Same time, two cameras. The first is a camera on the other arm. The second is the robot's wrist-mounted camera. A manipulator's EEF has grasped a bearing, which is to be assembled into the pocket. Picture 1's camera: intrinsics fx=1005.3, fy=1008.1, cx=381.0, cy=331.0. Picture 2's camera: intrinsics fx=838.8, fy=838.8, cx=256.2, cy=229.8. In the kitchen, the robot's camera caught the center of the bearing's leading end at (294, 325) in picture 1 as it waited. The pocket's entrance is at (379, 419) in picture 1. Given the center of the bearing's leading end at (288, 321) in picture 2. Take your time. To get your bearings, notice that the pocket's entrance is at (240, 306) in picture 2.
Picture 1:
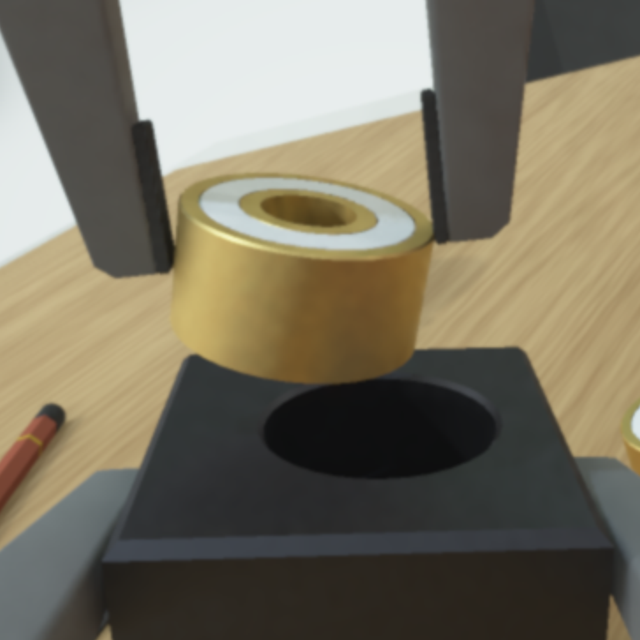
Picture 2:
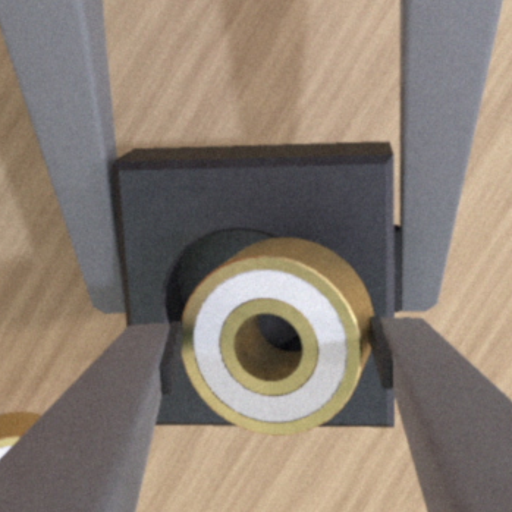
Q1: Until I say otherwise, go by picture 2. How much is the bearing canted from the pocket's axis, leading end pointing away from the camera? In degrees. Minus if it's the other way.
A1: 1

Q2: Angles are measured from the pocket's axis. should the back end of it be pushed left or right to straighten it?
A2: right

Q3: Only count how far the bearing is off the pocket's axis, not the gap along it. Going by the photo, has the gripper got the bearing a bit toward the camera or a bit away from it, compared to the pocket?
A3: A bit toward the camera, 5 mm.

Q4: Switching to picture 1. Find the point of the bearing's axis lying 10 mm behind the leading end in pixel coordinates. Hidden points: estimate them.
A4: (304, 247)

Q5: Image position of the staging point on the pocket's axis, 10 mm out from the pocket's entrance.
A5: (378, 346)

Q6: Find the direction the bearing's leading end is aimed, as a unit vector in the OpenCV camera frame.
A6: [-0.15, 0.90, 0.40]

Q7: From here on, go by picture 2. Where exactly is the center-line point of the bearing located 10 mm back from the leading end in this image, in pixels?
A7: (274, 338)

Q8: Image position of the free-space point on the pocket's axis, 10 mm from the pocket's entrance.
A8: (234, 325)

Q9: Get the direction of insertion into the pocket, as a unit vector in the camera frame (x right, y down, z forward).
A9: [0.10, -0.25, 0.96]

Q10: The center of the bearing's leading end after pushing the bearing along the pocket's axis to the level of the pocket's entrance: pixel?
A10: (293, 295)

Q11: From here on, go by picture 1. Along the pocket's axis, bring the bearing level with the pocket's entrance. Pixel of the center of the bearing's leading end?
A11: (299, 429)
